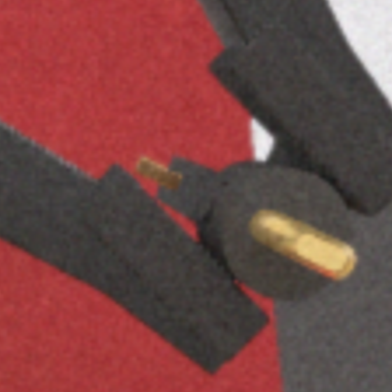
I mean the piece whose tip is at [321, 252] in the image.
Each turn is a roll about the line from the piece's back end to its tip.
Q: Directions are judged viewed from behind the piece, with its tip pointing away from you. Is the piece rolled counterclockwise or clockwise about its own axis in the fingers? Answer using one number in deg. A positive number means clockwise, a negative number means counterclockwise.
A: 20
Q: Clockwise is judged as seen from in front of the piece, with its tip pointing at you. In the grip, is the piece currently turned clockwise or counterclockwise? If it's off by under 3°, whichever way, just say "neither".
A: counterclockwise
